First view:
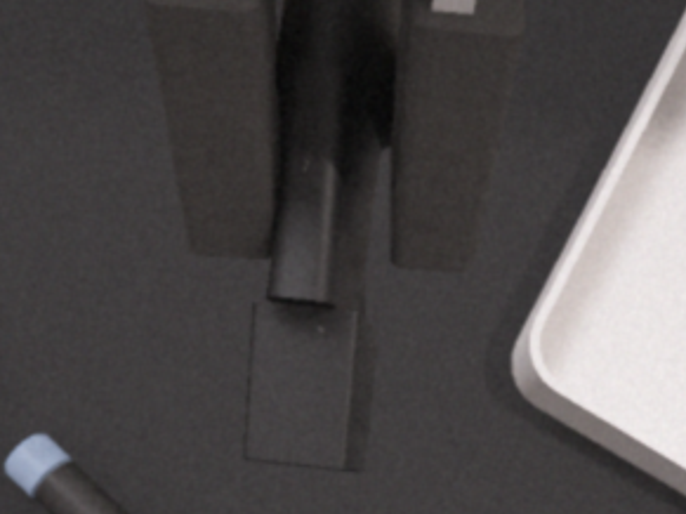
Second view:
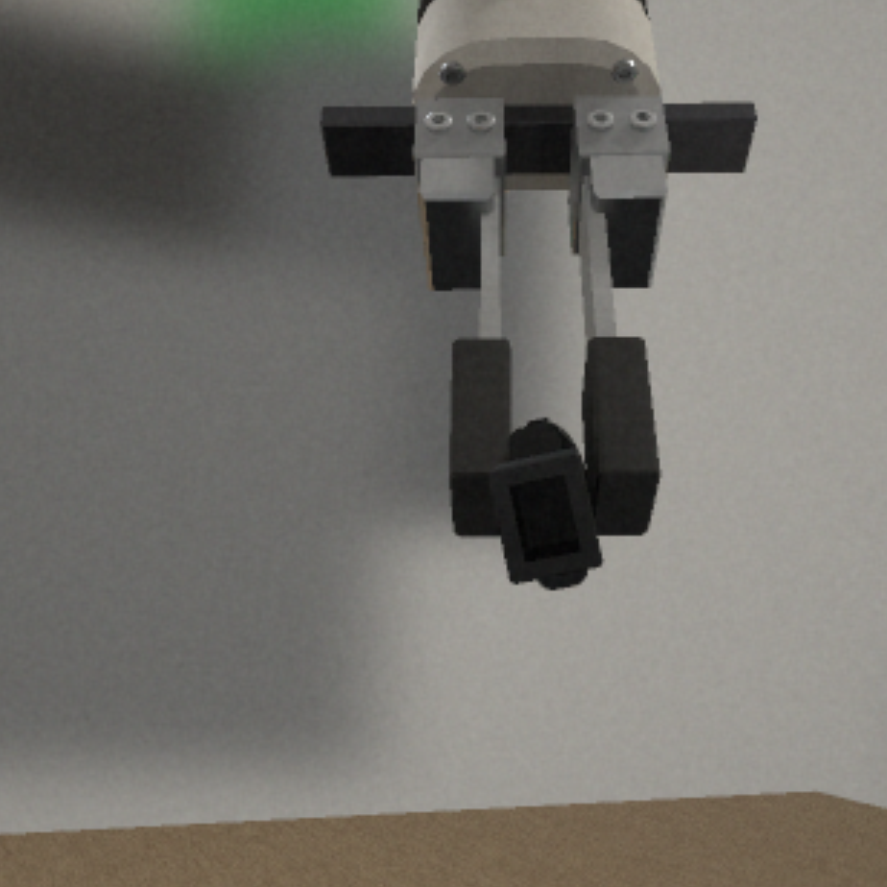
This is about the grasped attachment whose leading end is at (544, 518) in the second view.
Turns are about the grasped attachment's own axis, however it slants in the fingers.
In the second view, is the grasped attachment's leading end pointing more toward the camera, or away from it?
toward
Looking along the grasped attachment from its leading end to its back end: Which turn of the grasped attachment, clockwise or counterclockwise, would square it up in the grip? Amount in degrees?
12° clockwise
